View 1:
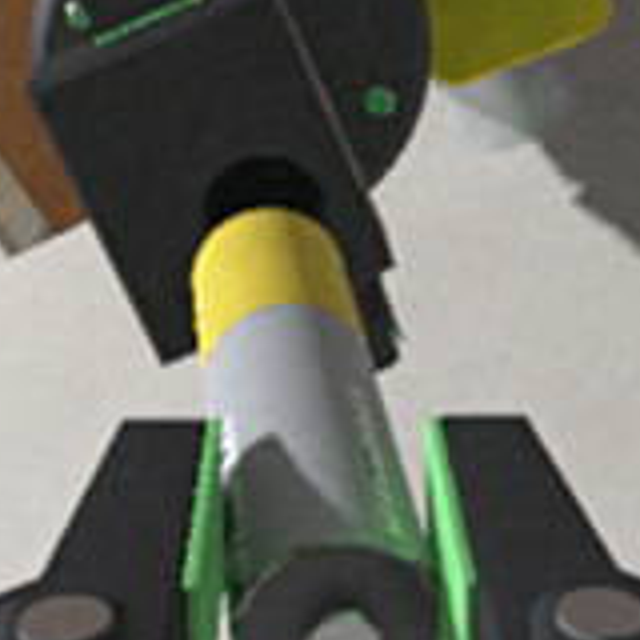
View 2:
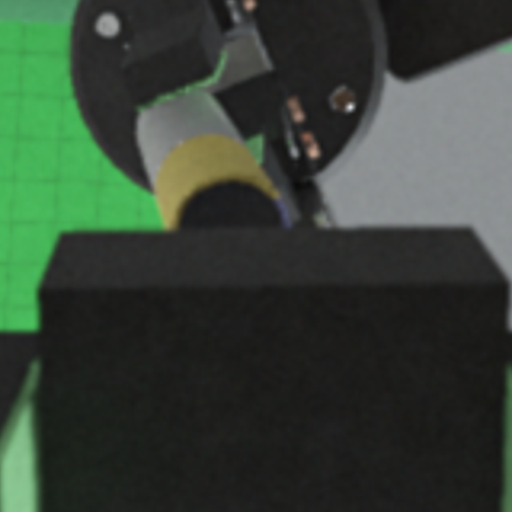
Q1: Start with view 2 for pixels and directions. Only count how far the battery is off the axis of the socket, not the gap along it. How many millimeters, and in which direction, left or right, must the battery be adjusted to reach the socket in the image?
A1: 3.4 mm, left
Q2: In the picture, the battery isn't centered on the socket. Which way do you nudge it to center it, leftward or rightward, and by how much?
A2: Leftward, 3.4 mm
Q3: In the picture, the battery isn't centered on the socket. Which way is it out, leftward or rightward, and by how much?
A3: Rightward, 3.4 mm
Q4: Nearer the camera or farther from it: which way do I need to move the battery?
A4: Farther from it.
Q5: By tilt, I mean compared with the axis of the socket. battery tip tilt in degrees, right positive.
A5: 8
